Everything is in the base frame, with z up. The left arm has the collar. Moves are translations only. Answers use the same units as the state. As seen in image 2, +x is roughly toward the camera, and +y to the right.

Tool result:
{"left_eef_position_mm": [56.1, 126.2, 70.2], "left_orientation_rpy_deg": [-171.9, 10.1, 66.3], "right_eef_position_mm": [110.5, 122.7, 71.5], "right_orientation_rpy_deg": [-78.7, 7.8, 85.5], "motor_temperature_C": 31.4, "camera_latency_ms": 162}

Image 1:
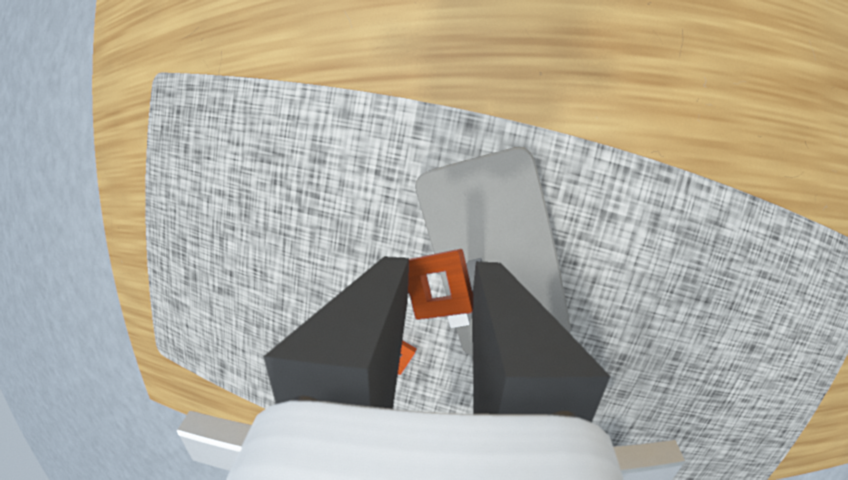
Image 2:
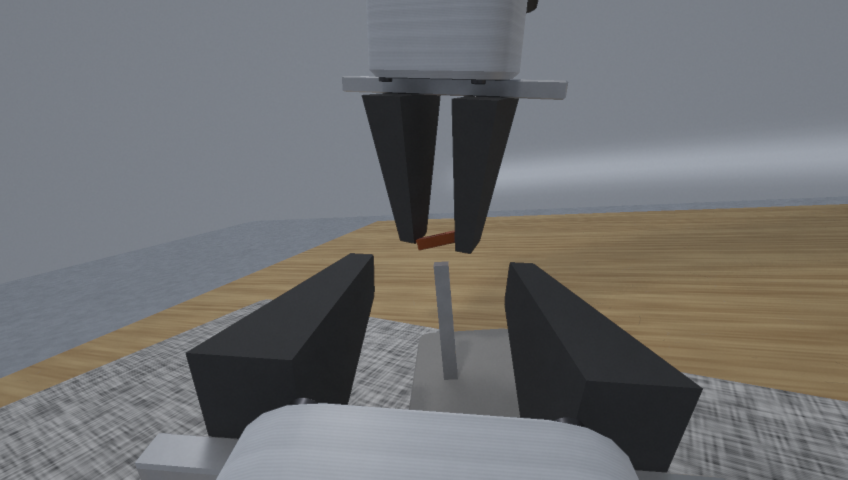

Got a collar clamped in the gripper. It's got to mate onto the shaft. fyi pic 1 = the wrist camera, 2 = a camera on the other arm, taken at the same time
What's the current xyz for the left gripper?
[56.1, 126.2, 70.2]
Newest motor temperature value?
31.4 C
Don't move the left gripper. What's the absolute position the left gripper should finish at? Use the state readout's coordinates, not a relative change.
[56.1, 126.2, 70.2]
